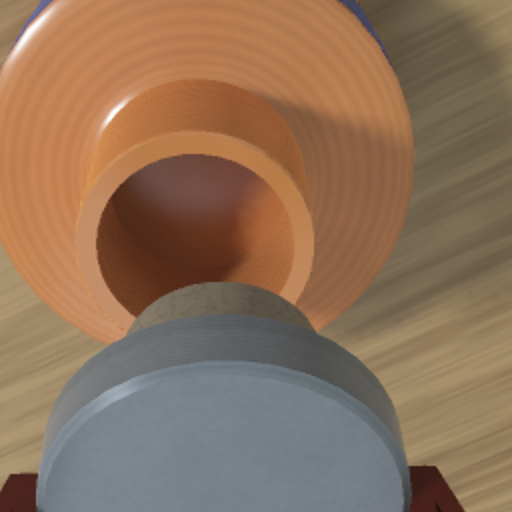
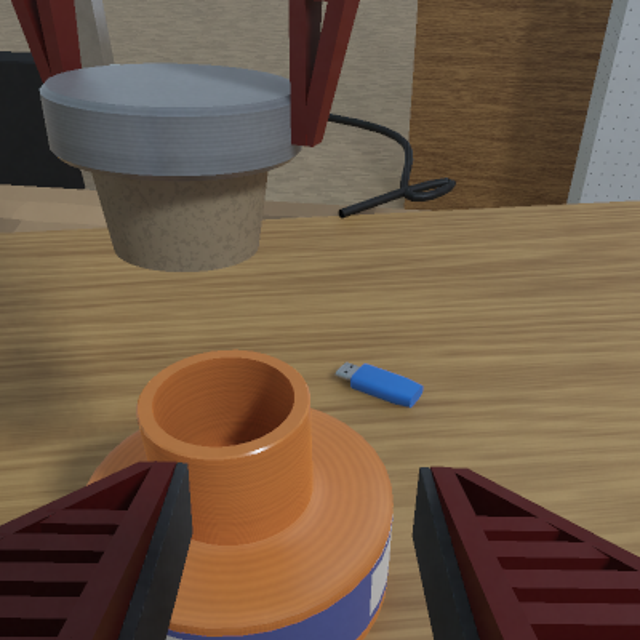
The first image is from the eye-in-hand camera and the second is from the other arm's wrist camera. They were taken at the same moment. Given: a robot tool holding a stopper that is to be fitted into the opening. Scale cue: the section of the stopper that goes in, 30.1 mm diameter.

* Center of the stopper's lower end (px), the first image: (221, 366)
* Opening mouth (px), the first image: (195, 249)
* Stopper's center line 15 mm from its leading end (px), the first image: (222, 443)
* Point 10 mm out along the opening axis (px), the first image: (194, 277)
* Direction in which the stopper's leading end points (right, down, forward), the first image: [-0.01, -0.63, 0.77]
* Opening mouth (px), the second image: (223, 399)
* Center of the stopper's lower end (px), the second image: (187, 245)
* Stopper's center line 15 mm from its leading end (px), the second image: (180, 159)
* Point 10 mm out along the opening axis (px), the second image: (218, 361)
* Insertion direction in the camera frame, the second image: [0.00, 0.71, 0.70]
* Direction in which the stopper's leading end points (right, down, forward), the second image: [-0.04, 0.80, 0.60]
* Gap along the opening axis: 34.5 mm
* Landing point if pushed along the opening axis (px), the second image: (210, 392)
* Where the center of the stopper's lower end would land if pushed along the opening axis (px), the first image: (220, 254)
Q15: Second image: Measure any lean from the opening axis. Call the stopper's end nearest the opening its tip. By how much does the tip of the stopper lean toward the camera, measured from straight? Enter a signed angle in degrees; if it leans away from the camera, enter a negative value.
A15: 7°
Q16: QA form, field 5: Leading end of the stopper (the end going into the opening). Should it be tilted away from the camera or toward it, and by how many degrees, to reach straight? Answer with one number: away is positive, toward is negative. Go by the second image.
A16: 7°
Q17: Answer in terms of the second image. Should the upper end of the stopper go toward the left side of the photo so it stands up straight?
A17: Yes
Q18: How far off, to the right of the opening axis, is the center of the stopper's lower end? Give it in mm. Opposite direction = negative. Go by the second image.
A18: -2.7
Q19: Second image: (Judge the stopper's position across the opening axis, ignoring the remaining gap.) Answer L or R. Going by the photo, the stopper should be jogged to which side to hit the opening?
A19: R
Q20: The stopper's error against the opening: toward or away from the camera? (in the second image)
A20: Away
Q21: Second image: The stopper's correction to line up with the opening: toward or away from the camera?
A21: Toward
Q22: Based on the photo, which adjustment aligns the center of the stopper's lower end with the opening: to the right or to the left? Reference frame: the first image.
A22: Left
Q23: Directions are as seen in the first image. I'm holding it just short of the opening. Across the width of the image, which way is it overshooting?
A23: To the right.
